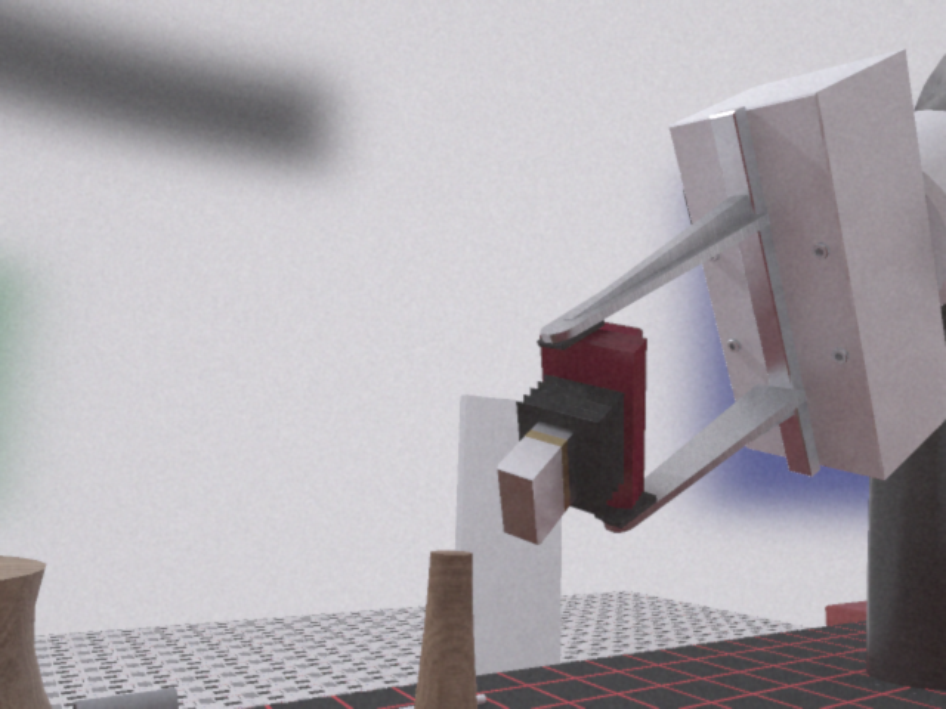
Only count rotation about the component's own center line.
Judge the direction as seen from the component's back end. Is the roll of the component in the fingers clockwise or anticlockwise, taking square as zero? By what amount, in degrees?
16.1° anticlockwise
